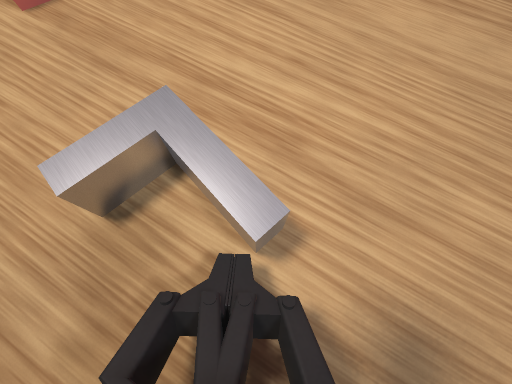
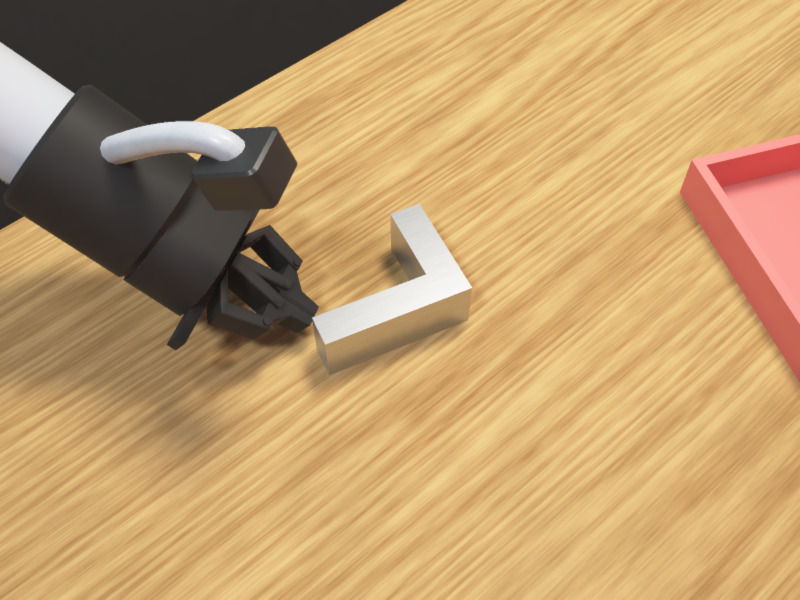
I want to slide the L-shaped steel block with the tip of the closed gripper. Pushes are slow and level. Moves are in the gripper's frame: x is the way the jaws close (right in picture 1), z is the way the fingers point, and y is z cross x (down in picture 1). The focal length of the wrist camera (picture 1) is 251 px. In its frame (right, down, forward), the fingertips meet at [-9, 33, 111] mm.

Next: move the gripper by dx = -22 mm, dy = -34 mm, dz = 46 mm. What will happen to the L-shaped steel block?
It slides, and turns counterclockwise by about 30° (seen from above).
